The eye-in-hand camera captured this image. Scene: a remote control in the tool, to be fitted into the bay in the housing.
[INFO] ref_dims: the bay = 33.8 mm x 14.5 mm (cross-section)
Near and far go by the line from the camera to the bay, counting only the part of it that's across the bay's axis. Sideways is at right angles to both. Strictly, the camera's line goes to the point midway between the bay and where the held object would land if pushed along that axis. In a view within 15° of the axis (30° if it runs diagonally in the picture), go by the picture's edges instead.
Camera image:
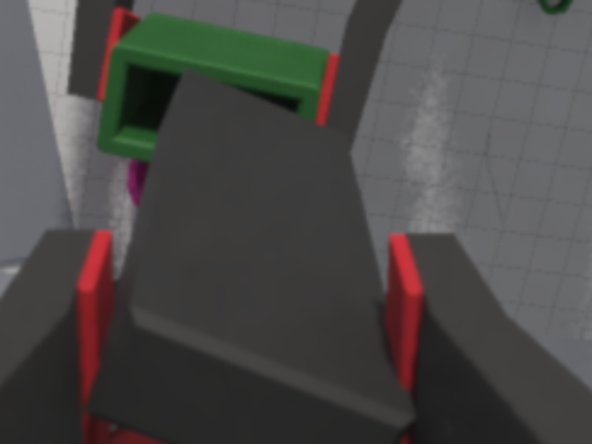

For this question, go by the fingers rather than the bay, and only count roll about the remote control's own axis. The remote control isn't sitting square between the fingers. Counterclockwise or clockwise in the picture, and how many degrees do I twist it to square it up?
Counterclockwise, 23°
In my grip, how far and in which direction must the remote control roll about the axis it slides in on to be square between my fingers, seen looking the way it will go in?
23° counterclockwise
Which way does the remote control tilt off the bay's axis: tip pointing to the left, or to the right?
Left
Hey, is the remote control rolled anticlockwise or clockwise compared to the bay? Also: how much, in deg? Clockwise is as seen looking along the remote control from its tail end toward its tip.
13 degrees clockwise
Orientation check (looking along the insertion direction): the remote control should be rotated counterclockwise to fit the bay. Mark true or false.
True
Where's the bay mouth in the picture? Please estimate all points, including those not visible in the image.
(206, 119)
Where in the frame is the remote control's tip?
(252, 132)
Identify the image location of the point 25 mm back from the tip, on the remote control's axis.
(252, 170)
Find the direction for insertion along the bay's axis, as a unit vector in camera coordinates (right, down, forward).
[0.09, -0.34, 0.94]
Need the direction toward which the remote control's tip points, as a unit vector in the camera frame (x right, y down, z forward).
[-0.01, -0.35, 0.94]
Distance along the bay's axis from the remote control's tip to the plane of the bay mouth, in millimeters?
3.2 mm
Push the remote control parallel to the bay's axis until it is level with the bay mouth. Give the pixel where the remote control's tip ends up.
(254, 127)
